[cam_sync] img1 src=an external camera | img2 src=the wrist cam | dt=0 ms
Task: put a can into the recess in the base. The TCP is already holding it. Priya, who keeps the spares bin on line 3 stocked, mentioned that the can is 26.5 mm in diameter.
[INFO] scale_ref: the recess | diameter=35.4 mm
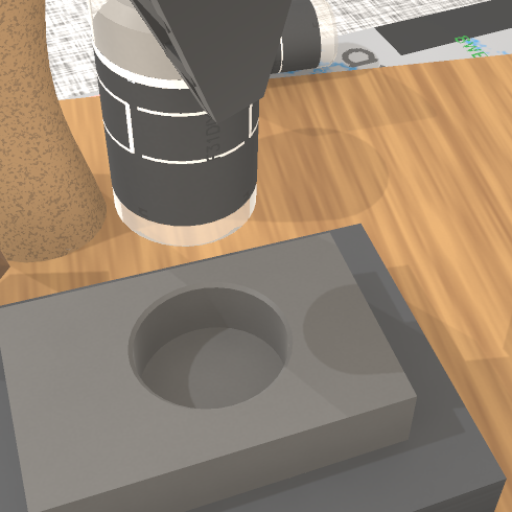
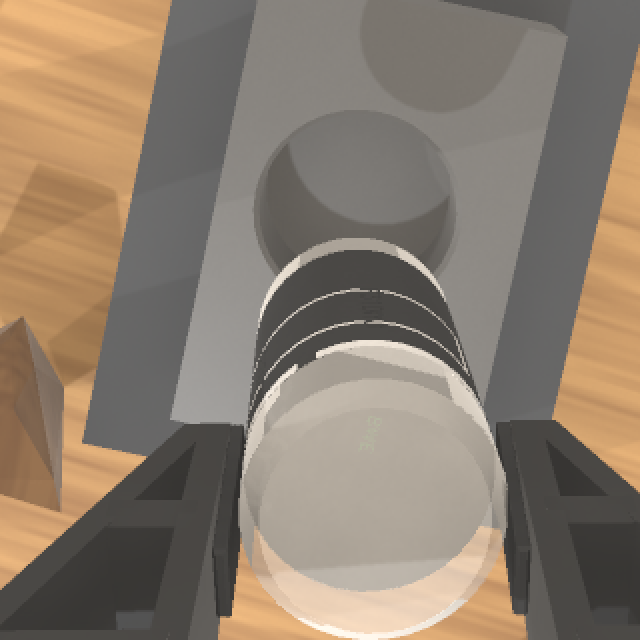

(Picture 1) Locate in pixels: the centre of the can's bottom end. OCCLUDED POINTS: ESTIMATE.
(186, 202)

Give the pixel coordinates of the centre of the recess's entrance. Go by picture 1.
(211, 342)

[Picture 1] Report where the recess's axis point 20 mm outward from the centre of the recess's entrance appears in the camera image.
(207, 283)

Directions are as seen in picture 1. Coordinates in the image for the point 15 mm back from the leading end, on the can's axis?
(183, 143)

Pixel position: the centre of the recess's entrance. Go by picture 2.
(357, 212)

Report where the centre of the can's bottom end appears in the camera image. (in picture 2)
(354, 326)

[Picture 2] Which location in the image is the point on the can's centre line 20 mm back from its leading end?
(361, 389)

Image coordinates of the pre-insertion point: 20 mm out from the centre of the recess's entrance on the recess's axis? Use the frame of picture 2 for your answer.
(357, 248)

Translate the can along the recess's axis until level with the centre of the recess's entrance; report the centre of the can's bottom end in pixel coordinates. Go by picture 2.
(356, 229)

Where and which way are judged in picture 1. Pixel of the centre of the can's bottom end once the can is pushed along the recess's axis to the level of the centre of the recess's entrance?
(199, 346)

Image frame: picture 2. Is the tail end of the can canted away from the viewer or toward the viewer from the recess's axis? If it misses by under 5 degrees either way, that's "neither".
neither

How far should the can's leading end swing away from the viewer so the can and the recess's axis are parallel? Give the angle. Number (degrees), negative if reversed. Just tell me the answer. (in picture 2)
-0.3

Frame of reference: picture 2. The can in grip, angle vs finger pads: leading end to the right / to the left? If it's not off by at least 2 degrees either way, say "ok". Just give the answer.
Left

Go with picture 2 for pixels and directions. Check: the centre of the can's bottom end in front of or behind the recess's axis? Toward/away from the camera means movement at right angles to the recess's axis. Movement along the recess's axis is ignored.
Behind

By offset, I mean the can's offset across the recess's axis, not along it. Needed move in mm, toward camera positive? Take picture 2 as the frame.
3 mm

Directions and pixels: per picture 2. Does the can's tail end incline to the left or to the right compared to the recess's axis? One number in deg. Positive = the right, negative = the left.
2.9

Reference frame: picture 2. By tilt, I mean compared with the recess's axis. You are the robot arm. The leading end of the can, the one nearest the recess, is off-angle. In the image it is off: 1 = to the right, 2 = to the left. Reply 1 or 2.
2

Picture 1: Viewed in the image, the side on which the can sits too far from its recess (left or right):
Left

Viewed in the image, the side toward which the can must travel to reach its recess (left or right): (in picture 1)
Right
